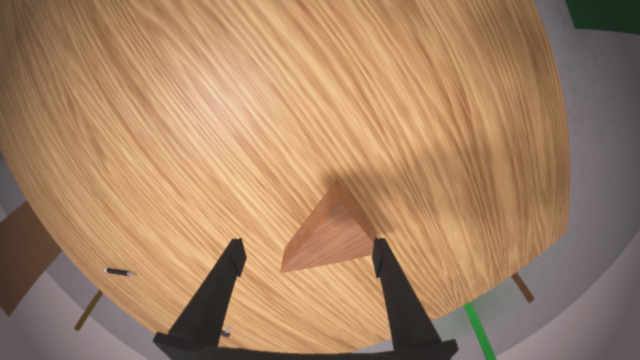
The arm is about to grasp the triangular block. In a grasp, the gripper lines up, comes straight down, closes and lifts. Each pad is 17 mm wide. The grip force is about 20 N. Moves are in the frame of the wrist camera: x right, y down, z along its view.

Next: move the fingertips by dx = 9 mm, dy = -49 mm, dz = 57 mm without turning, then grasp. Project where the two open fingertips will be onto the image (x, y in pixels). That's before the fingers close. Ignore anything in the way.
[274, 172] and [369, 170]

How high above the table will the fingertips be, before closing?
23 mm

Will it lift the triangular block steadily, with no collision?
No.
